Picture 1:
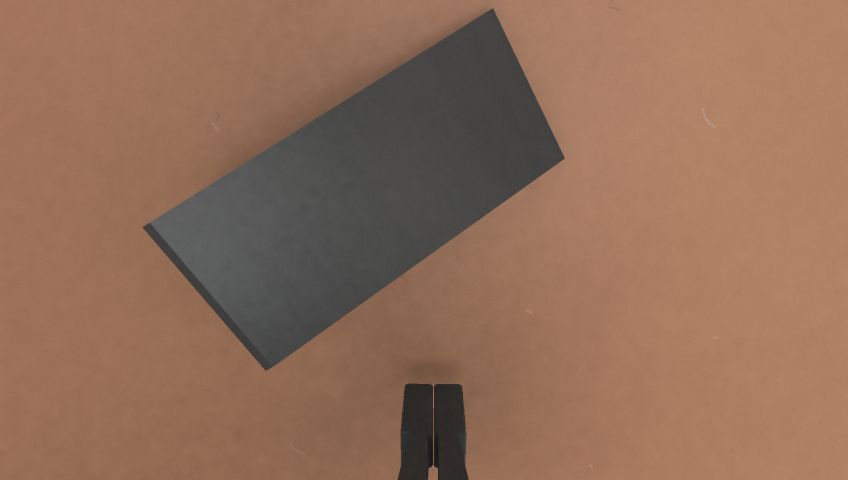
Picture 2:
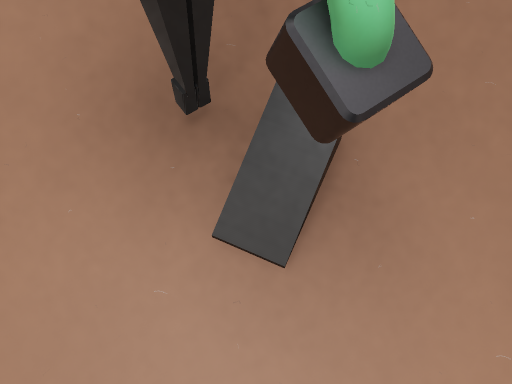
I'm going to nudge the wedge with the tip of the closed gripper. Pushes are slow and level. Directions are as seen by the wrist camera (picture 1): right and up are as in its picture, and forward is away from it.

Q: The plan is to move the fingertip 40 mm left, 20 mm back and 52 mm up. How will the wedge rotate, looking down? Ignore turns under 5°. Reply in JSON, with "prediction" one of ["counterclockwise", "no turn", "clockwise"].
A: {"prediction": "clockwise"}

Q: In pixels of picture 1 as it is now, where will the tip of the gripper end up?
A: (271, 214)

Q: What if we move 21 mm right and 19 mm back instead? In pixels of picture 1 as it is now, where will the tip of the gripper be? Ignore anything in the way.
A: (521, 427)

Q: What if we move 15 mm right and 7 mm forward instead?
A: (481, 391)
